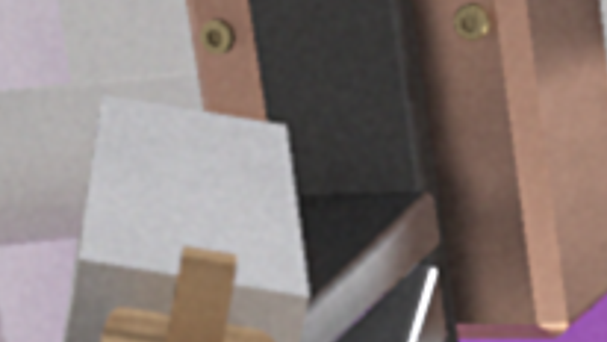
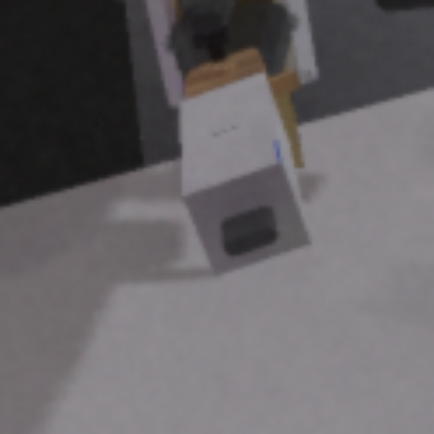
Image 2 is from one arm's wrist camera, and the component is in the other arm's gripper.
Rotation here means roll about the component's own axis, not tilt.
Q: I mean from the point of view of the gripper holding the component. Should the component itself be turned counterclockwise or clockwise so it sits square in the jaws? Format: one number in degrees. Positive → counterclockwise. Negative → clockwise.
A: 9

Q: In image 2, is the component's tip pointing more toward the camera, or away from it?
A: toward

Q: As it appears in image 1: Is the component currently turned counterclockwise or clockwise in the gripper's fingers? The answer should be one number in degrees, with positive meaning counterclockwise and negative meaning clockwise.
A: -9
